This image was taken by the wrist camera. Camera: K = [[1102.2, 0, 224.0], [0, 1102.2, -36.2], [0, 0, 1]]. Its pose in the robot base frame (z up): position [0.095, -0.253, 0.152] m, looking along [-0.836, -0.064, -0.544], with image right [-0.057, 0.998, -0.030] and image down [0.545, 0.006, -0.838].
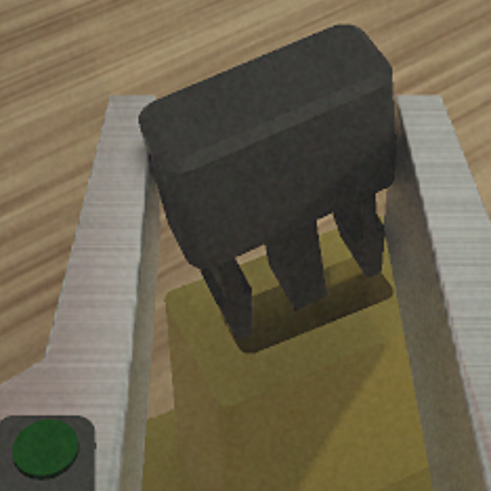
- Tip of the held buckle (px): x=297, y=282
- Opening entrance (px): x=307, y=302
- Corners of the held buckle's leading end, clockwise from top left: x=213, y=293, x=354, y=227, x=383, y=271, x=237, y=341
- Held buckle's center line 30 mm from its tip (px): x=269, y=119
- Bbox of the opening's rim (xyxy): [216, 252, 398, 357]
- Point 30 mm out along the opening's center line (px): x=310, y=129
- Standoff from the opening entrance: 12 mm
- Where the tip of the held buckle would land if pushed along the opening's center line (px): x=297, y=345
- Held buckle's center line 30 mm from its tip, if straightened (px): x=299, y=89
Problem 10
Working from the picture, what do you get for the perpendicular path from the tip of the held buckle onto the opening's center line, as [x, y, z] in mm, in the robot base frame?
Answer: [-6.9, 1.4, 0.0]
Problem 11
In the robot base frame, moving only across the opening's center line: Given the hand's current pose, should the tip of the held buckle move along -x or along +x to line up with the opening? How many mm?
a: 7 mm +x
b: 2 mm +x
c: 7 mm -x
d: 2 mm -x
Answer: c
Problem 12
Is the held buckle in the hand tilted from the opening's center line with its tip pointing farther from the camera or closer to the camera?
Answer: Farther
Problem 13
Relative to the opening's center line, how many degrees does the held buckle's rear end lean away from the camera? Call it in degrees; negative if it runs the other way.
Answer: -8.5
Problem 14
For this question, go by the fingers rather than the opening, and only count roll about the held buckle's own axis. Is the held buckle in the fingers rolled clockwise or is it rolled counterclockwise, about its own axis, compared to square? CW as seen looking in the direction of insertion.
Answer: Counterclockwise
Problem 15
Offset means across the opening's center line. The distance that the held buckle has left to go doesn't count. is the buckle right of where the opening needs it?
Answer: no
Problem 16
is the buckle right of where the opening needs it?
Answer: no
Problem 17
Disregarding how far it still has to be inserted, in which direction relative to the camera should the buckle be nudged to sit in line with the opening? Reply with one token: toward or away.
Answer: away
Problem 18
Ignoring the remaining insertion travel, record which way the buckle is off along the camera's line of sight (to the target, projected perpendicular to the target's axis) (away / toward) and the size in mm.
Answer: Toward, 7 mm
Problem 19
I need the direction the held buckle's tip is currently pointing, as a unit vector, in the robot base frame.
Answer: [-0.15, 0.10, -0.98]
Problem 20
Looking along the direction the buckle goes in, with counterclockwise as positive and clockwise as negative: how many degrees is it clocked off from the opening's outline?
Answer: -1.6°
